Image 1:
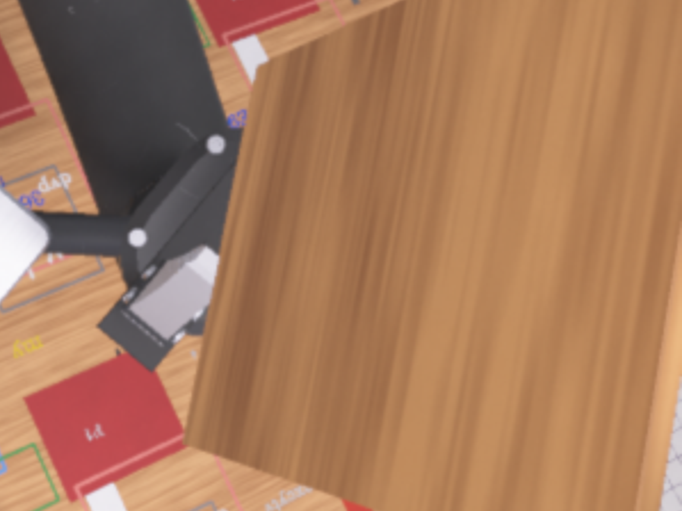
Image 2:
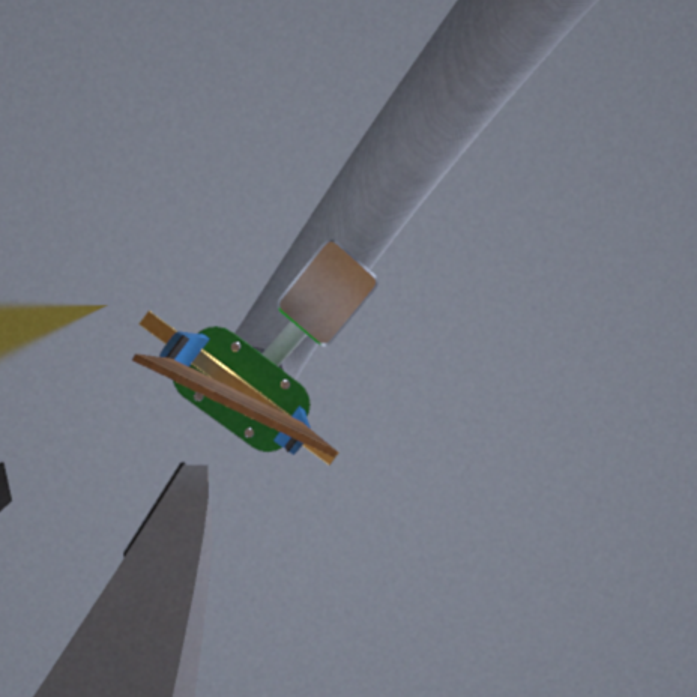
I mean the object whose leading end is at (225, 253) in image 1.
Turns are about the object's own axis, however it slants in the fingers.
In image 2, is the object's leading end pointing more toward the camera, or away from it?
Toward

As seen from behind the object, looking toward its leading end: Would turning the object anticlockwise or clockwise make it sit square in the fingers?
Anticlockwise

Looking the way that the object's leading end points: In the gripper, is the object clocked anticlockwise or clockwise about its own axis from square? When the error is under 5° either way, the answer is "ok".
Clockwise
